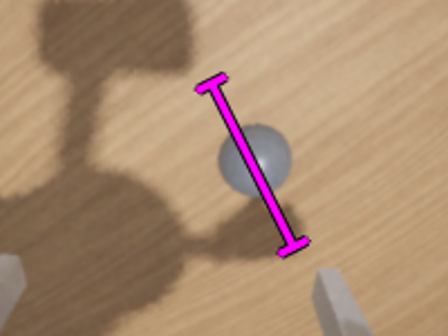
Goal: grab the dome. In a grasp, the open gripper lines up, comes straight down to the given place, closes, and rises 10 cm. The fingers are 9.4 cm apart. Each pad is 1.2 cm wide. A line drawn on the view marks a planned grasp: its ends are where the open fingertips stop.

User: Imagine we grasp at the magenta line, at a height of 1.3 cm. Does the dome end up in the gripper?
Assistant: No
